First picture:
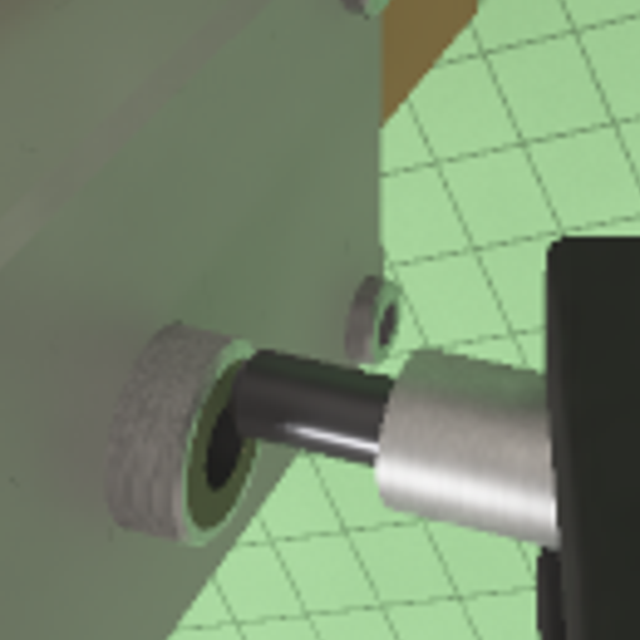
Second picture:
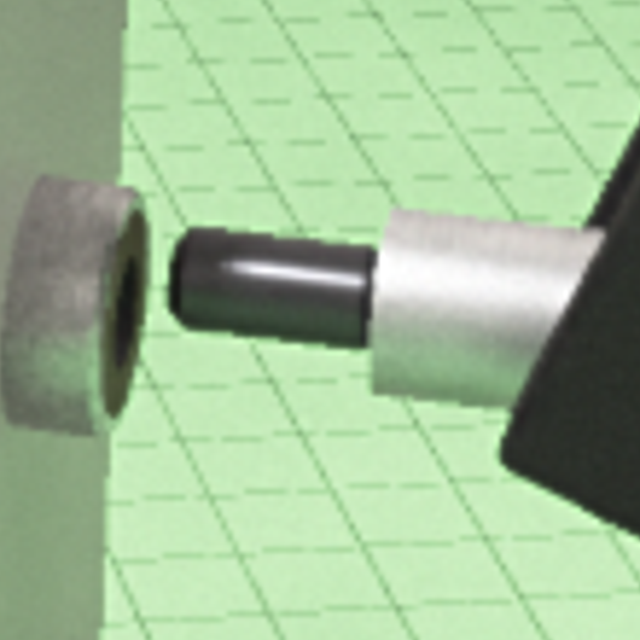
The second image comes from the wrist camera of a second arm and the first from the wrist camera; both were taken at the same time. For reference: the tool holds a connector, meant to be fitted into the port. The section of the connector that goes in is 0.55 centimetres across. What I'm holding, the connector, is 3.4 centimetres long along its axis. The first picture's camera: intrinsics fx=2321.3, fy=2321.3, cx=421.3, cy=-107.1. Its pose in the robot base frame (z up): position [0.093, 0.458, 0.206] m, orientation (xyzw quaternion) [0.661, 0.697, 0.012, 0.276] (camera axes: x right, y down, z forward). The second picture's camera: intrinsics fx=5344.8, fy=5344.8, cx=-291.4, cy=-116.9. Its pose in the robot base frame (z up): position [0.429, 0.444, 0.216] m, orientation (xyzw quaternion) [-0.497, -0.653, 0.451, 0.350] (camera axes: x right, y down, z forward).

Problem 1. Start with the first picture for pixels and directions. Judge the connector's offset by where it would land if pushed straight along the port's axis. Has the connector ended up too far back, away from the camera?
No
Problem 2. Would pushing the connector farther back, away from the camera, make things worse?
No
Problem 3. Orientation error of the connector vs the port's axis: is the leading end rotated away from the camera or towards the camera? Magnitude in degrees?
Away, 1°
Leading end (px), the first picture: (242, 390)
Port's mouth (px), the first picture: (225, 443)
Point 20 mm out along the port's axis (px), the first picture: (526, 521)
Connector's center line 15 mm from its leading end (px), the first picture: (470, 441)
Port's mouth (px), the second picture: (125, 313)
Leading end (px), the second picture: (173, 275)
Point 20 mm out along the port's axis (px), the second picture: (514, 365)
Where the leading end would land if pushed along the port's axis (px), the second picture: (145, 271)
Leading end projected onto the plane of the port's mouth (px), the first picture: (220, 384)
